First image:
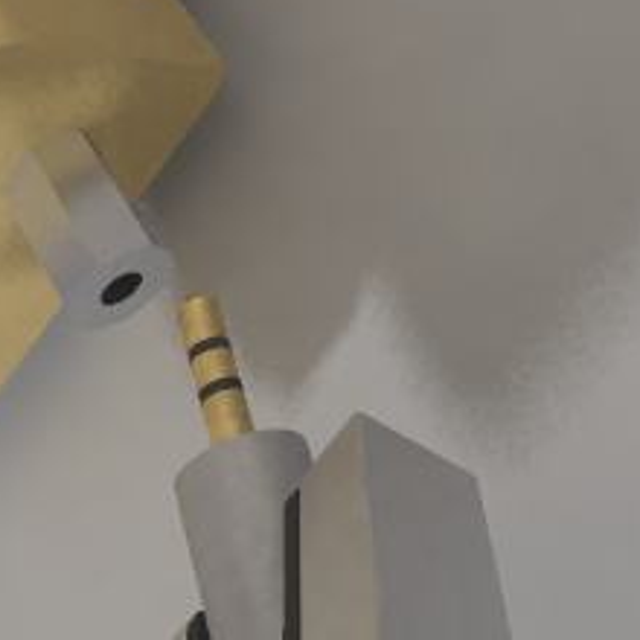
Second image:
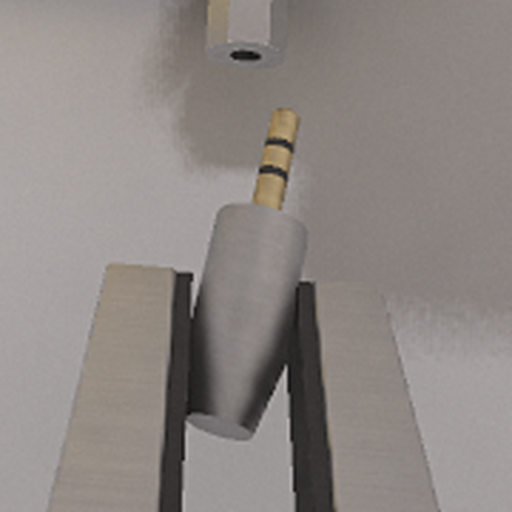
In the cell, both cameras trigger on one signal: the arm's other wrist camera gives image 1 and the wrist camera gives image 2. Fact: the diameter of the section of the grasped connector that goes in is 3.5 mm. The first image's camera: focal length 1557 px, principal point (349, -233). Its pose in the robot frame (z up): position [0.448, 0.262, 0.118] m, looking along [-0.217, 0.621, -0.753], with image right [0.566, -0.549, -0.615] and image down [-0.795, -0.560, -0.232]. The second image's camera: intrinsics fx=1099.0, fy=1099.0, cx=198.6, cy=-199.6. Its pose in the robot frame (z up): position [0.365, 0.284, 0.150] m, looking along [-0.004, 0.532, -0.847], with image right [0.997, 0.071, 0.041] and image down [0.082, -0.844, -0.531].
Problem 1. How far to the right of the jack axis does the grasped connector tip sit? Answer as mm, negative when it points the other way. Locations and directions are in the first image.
5

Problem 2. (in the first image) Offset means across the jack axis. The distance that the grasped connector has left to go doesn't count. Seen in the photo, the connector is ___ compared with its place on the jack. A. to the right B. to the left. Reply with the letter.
A

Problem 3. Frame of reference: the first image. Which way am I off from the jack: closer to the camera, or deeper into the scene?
Closer to the camera.

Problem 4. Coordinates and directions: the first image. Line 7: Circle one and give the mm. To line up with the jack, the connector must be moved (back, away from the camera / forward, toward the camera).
Back, away from the camera, 3 mm

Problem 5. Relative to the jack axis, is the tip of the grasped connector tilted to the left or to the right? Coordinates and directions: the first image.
right

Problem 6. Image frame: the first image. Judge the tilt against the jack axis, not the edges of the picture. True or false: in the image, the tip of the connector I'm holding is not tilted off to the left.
True
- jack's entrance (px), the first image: (121, 288)
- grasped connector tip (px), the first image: (195, 302)
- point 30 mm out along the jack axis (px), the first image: (309, 603)
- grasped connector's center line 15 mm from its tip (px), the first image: (244, 479)
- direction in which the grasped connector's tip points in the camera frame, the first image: [-0.31, -0.65, 0.70]
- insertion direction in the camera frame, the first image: [-0.55, -0.56, 0.62]
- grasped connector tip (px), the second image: (286, 113)
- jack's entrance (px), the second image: (245, 55)
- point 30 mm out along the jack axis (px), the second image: (232, 324)
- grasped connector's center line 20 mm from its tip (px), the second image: (251, 279)
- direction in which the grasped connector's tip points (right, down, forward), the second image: [0.24, -0.70, 0.67]
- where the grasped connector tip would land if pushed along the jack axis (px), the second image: (288, 60)
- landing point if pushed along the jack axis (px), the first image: (158, 242)

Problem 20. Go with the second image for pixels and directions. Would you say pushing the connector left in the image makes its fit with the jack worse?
No
